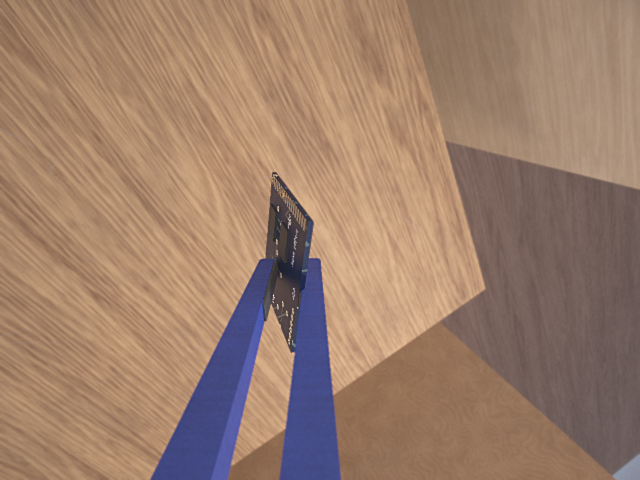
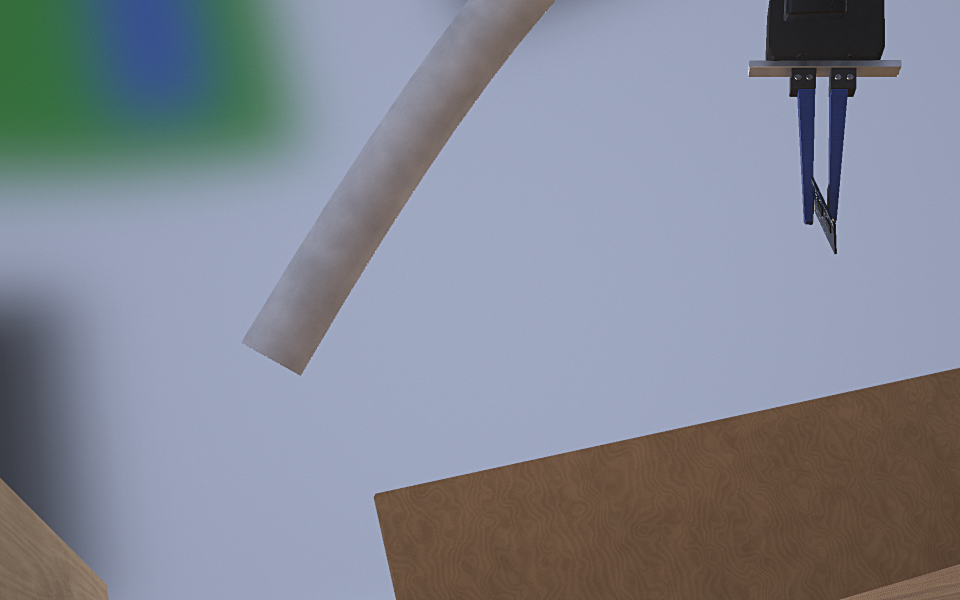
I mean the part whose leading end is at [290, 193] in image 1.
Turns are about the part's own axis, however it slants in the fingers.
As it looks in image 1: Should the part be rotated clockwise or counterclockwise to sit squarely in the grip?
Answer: clockwise
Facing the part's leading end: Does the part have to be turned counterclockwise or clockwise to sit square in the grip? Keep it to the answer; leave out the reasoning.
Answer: clockwise
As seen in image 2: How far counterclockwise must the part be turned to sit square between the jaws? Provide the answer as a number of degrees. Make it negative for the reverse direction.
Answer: -22
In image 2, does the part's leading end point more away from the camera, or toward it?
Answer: toward
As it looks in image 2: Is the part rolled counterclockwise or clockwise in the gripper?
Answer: counterclockwise
